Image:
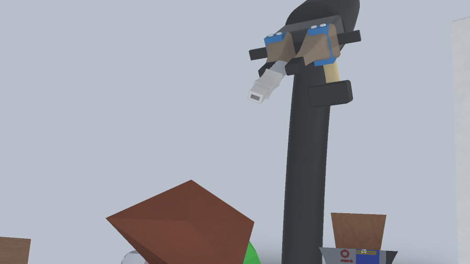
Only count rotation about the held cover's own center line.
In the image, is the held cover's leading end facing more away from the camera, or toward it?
Toward
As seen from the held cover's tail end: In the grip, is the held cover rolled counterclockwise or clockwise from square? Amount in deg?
Counterclockwise, 29 degrees
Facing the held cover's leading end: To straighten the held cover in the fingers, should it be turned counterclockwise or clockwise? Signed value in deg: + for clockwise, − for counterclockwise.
-29
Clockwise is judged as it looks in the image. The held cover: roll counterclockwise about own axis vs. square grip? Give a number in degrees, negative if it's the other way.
-29
